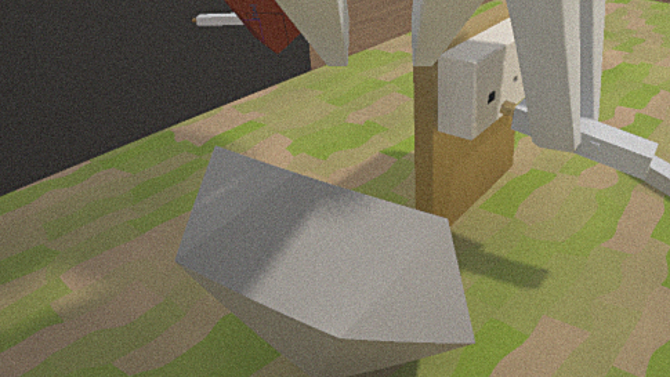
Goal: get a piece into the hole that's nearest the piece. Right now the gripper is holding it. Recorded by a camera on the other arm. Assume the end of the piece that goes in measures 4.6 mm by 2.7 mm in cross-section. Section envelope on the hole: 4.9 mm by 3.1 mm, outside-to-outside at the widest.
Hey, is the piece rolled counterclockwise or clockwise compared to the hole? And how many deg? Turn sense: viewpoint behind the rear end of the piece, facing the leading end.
Can't tell exactly from this view: probably between 34.0 degrees clockwise and 6.0 degrees counterclockwise. A closer look or another angle would help.

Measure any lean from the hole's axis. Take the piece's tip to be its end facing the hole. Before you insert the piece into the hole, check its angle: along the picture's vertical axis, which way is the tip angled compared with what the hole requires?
Up

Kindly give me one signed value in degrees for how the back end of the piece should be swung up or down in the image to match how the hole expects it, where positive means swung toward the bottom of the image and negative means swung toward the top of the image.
-6.9°

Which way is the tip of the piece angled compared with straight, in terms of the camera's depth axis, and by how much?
Toward the camera, 6.3°

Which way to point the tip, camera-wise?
Away from the camera.

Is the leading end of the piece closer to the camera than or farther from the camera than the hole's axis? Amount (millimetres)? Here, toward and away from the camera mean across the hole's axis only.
2.1 mm closer
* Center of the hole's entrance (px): [491, 97]
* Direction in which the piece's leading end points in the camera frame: [-0.82, -0.31, 0.47]
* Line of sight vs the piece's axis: 73.8 degrees
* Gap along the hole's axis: 5.1 mm
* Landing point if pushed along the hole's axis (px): [487, 102]
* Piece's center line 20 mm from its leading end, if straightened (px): [568, 121]
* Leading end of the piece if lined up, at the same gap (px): [507, 100]
